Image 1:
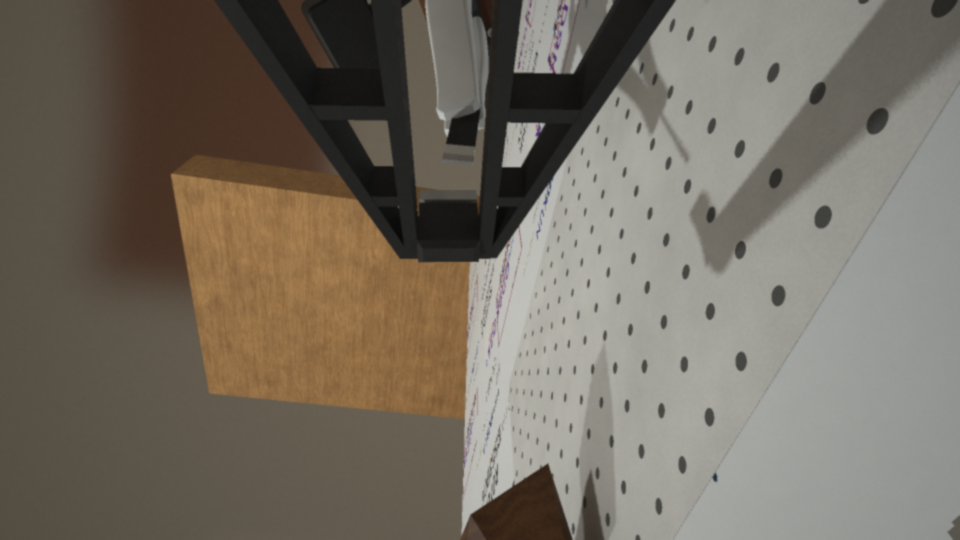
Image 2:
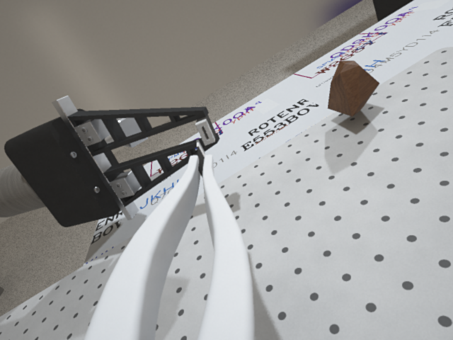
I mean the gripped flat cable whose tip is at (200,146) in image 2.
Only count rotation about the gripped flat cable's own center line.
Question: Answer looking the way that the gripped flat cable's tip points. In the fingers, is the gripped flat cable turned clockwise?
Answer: no

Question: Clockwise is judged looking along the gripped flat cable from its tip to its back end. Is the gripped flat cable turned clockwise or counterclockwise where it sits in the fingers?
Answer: clockwise

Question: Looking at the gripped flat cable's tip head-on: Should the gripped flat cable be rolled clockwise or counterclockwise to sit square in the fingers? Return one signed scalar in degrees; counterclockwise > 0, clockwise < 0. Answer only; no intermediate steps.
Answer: 21

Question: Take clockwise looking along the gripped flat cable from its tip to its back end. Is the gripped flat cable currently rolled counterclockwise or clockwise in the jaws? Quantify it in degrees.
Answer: clockwise, 21 degrees
